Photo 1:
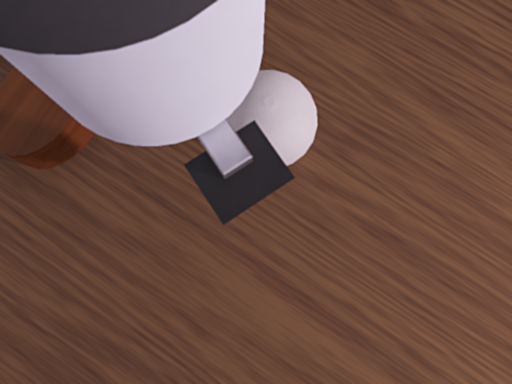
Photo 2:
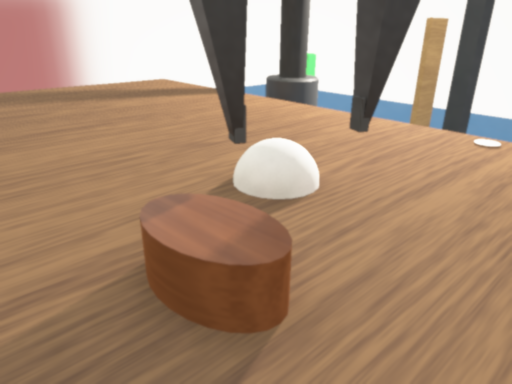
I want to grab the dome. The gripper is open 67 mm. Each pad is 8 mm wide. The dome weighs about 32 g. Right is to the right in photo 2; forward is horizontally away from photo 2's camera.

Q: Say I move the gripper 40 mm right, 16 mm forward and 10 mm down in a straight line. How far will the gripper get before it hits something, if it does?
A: All the way
